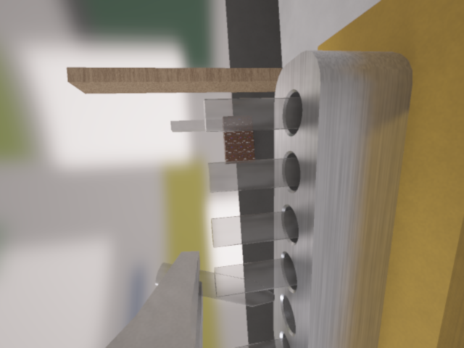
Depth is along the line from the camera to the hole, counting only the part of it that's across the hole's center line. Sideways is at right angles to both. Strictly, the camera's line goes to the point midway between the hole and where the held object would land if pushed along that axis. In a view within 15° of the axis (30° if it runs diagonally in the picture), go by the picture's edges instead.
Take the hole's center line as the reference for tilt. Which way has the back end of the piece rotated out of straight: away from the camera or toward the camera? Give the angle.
Away from the camera, 4°
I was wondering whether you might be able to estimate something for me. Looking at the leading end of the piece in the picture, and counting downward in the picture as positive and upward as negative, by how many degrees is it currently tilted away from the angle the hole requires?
+18°
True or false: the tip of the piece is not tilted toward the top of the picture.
True
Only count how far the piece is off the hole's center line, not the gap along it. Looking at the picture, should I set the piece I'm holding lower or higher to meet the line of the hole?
lower
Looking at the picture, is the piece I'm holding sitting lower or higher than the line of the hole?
higher
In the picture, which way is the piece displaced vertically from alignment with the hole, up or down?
Up
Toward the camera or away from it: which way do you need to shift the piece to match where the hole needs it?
Toward
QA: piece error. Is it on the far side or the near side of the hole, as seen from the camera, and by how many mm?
Far side, 2.7 mm
